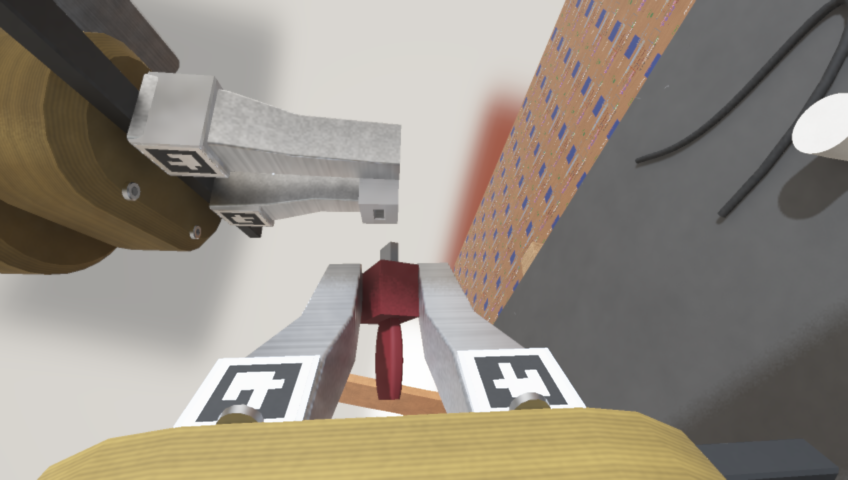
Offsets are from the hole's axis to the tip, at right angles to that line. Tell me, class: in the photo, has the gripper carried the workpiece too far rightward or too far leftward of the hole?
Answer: It has carried it too far rightward.
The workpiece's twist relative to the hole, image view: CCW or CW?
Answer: CW
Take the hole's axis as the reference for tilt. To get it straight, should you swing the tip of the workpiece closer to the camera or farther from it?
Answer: closer
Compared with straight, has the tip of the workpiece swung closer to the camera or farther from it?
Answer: farther
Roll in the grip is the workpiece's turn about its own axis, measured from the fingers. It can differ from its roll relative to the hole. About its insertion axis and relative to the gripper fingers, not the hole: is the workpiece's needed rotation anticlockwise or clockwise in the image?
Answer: anticlockwise
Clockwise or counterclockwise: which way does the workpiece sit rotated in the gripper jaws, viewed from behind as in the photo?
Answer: Clockwise
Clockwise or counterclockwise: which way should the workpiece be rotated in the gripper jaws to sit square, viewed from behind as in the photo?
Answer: Counterclockwise
